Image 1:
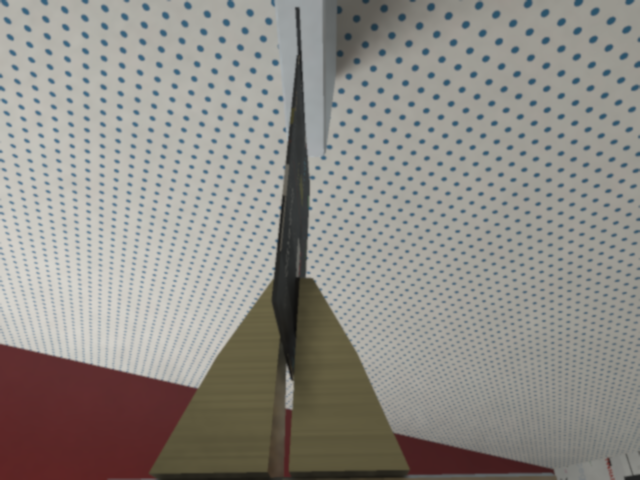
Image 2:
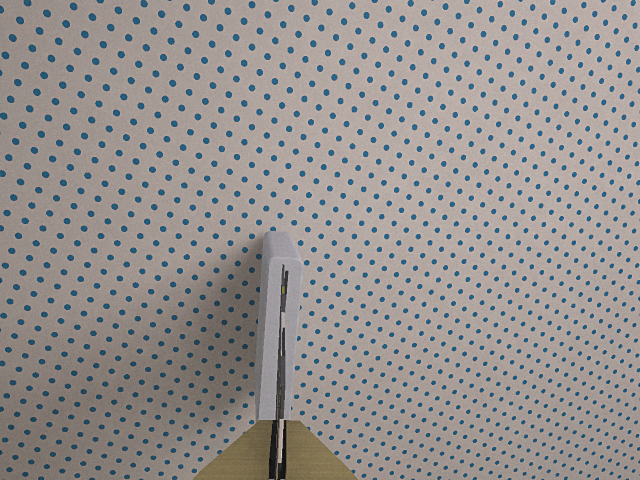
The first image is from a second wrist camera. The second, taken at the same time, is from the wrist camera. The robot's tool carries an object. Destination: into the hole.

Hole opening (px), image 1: (301, 86)
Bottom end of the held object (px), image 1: (304, 128)
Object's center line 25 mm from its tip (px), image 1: (301, 177)
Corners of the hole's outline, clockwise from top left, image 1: (295, 9), (299, 10), (306, 145), (302, 144)
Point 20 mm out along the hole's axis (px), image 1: (294, 119)
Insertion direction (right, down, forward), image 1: [0.09, -0.77, 0.63]
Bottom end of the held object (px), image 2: (280, 327)
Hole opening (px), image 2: (282, 328)
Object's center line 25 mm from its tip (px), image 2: (279, 357)
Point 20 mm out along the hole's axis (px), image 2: (285, 349)
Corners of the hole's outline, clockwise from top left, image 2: (285, 272), (288, 272), (279, 381), (276, 381)
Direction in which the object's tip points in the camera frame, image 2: [-0.09, -0.21, 0.97]
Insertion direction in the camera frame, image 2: [-0.16, -0.22, 0.96]
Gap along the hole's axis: 14.9 mm
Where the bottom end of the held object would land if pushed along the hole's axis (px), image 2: (278, 313)
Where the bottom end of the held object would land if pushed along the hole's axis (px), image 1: (308, 104)
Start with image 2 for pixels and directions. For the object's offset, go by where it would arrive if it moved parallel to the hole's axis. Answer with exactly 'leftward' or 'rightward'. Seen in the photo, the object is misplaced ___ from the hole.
leftward
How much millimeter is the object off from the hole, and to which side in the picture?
0.8 mm to the left
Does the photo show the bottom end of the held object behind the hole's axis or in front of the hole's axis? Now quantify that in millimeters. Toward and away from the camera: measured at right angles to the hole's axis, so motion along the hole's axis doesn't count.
7.6 mm in front
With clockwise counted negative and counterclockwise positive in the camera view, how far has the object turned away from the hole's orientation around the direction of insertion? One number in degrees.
+2°
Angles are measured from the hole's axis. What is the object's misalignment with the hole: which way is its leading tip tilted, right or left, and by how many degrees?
Right, 4 degrees
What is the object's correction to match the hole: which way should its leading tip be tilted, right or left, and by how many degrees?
Left, 4 degrees
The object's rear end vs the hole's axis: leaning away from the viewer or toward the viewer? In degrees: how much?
1° toward
